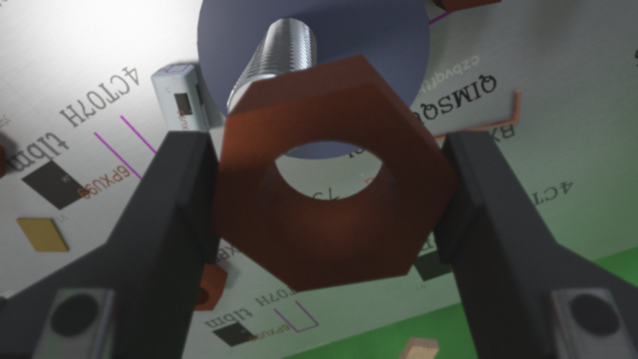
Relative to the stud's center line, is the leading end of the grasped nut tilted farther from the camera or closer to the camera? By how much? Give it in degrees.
Farther, 4°
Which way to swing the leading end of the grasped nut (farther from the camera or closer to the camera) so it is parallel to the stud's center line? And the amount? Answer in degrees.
Closer, 4°
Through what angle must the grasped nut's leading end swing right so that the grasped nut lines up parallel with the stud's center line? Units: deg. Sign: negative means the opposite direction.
-2
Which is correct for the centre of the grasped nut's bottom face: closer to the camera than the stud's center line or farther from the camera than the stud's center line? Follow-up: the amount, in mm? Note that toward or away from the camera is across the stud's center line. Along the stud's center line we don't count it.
Closer, 2 mm
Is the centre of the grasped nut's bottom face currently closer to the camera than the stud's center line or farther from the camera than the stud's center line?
Closer
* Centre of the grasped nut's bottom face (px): (328, 153)
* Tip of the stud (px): (270, 118)
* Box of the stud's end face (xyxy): [229, 78, 310, 153]
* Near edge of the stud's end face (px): (273, 78)
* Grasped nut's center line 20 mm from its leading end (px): (327, 205)
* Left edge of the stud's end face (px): (229, 113)
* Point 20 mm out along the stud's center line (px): (260, 156)
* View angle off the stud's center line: 25°
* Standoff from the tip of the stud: 19 mm
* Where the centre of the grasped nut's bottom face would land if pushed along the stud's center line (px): (327, 117)
